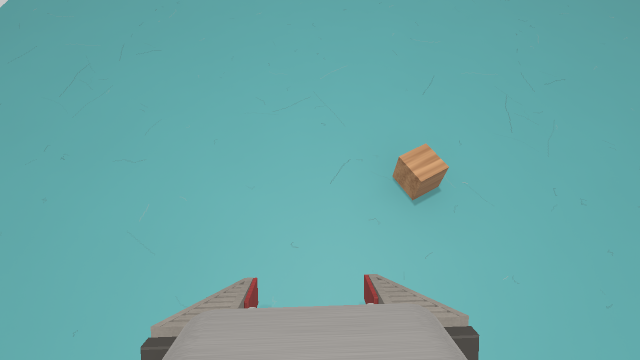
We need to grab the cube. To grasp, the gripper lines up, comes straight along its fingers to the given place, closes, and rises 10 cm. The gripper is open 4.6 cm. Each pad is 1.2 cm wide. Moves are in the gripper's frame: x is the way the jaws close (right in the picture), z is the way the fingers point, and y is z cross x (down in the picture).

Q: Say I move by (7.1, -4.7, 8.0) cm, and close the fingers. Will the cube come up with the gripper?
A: Yes.

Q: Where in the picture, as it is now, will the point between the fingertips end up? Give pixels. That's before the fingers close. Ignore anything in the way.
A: (416, 166)

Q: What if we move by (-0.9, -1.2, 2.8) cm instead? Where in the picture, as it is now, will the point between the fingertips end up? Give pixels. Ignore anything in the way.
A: (293, 243)

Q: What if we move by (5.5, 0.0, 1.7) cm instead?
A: (424, 270)

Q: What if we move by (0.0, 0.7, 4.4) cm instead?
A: (310, 268)

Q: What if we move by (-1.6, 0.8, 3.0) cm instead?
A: (280, 280)
